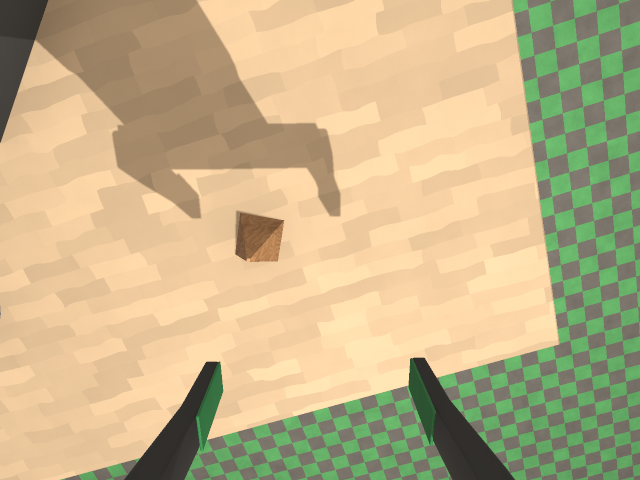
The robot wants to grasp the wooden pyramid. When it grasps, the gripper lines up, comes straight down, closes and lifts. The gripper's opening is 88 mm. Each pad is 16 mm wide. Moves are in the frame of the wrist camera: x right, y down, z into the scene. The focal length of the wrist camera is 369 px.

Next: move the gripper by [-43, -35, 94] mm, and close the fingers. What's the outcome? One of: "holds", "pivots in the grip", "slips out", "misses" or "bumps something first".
misses

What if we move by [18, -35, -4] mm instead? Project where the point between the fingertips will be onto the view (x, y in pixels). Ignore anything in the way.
[354, 301]

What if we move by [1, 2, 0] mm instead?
[318, 378]

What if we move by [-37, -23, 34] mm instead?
[251, 311]

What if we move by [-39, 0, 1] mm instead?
[232, 373]

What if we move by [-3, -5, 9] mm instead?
[310, 358]

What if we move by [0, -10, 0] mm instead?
[316, 353]

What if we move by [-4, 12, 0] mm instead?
[307, 400]

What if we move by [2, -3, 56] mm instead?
[320, 337]
